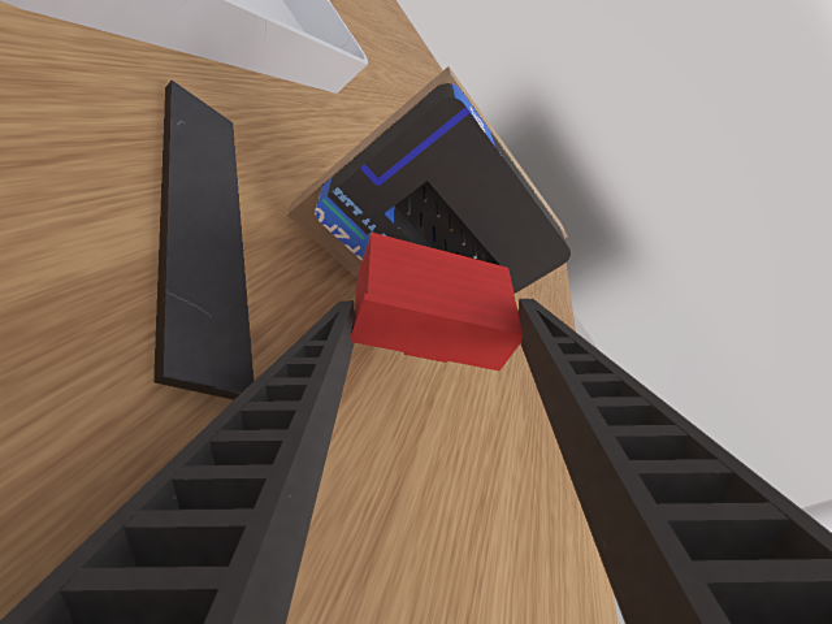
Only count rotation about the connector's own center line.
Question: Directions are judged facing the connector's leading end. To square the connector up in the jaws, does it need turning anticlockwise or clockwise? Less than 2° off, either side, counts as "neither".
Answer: clockwise

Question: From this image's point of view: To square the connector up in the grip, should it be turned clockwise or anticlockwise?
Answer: anticlockwise
